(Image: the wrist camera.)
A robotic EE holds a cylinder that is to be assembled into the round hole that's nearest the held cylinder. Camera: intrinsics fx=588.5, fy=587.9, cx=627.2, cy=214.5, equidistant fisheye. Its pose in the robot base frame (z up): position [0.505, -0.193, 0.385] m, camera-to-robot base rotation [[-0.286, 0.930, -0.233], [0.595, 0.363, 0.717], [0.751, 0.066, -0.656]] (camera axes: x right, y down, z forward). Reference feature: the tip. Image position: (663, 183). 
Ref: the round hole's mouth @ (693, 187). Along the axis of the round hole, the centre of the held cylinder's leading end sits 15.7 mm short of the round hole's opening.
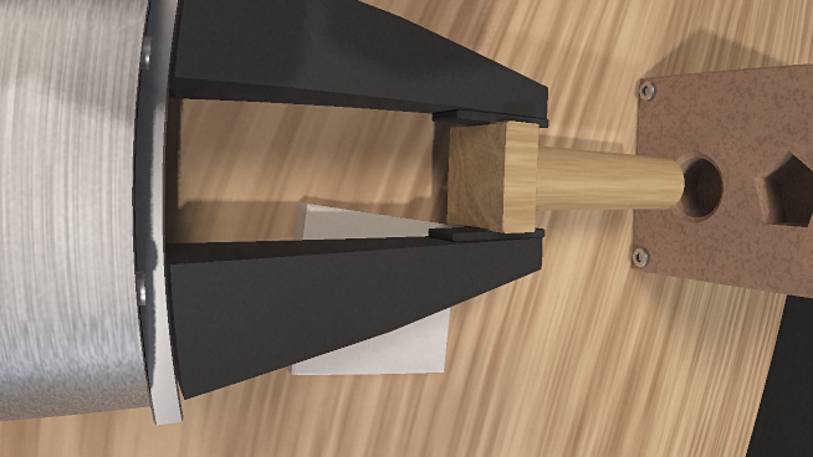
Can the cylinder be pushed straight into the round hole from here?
Yes. It's lined up and straight, so guide it straight in.

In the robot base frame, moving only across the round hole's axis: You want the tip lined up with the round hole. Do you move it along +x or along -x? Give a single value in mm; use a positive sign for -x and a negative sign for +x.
-1

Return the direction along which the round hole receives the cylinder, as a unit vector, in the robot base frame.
[-0.38, 0.93, 0.00]
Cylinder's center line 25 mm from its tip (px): (610, 181)
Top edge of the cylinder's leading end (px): (664, 157)
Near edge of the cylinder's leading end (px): (684, 184)
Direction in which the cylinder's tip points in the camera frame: [0.66, -0.01, 0.75]
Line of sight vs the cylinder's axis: 38 degrees
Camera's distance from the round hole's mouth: 20.0 cm
